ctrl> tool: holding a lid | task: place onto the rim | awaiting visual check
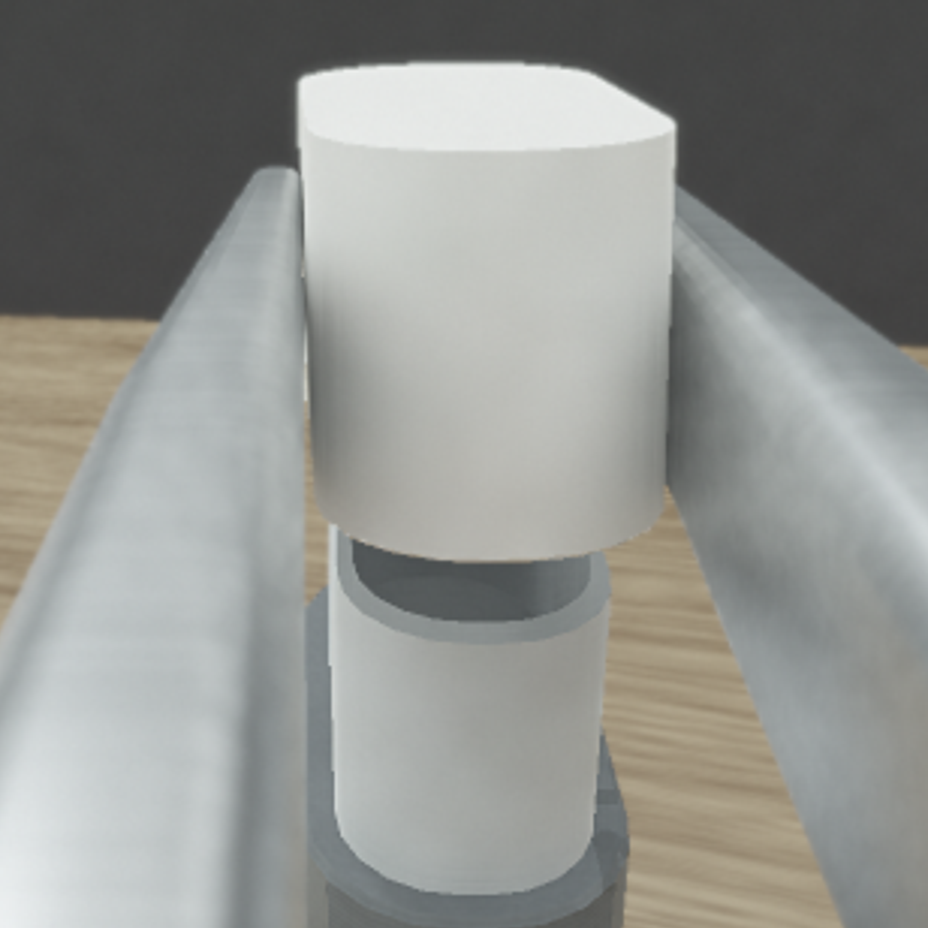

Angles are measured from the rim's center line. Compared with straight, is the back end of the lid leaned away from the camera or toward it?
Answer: Away from the camera

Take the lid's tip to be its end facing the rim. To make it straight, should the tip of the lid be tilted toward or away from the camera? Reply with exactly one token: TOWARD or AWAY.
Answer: AWAY

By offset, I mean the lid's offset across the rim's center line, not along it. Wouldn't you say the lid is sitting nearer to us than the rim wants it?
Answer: Yes

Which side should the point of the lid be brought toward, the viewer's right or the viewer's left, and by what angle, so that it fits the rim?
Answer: The viewer's left, 2°

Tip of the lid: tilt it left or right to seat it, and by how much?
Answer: Left by 2°

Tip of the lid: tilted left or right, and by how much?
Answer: Right by 2°
